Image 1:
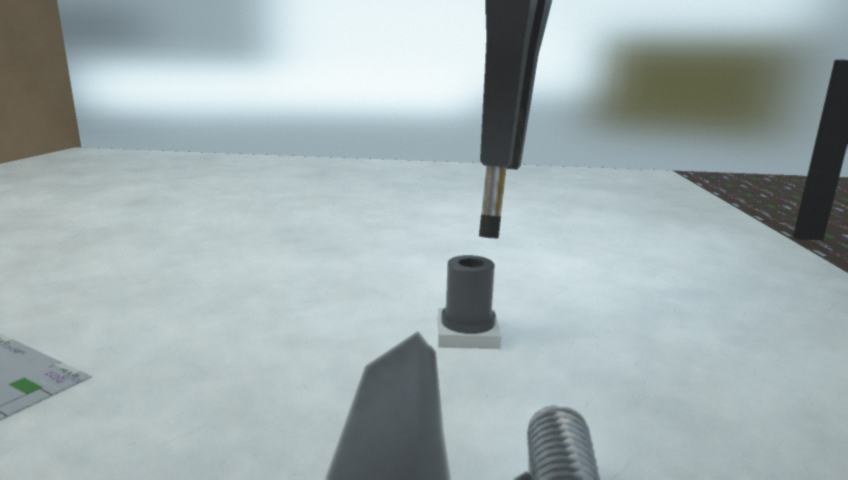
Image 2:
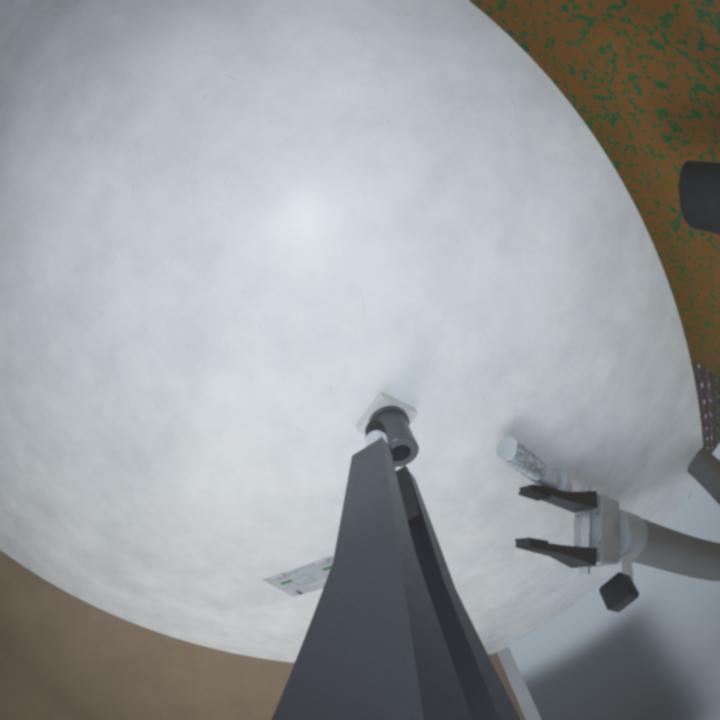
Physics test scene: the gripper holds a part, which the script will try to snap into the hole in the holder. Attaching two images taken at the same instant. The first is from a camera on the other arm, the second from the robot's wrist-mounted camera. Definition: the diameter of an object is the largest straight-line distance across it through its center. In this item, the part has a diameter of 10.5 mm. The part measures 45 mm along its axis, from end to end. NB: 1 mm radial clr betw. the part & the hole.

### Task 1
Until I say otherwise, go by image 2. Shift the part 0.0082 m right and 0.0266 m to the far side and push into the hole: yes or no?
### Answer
No. Tilt the part's tail end 5° right and 13° to the far side, pivoting on its tip. Then make that move, and slide it straight in.
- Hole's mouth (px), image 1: [471, 262]
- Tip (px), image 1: [488, 237]
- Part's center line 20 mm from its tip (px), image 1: [492, 198]
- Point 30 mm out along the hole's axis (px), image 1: [474, 201]
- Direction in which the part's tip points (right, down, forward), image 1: [-0.10, 0.99, 0.09]
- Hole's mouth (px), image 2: [400, 453]
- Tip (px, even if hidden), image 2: [375, 429]
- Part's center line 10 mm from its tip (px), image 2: [376, 438]
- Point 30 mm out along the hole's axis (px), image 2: [415, 490]
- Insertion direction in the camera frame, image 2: [-0.17, -0.41, 0.90]
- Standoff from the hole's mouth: 0.0045 m
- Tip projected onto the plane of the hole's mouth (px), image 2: [373, 424]
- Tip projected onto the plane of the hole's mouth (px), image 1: [488, 245]
